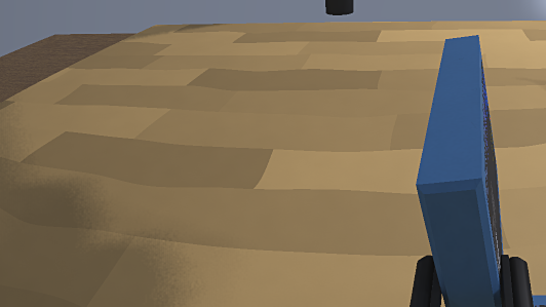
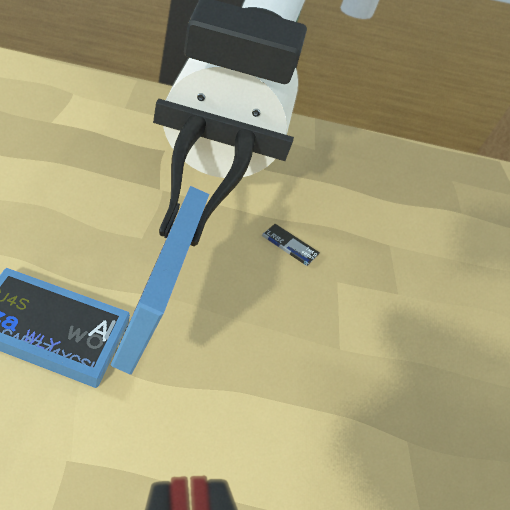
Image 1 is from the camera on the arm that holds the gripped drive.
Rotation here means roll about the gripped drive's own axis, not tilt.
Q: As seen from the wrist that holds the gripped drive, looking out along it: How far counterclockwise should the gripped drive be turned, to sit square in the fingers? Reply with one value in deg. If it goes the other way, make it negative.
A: -9
